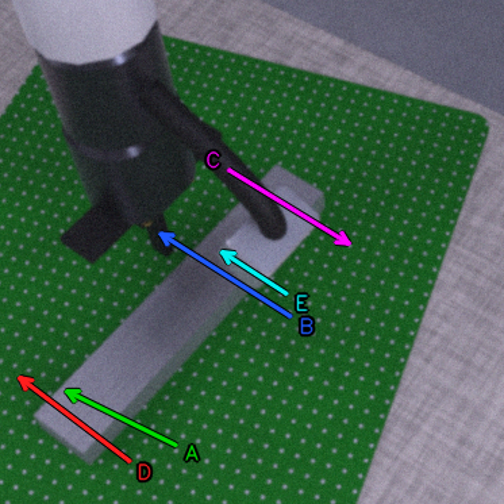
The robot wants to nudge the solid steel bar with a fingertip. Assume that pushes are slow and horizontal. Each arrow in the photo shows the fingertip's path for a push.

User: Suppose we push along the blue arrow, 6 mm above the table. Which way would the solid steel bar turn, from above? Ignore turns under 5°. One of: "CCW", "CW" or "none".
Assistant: CCW
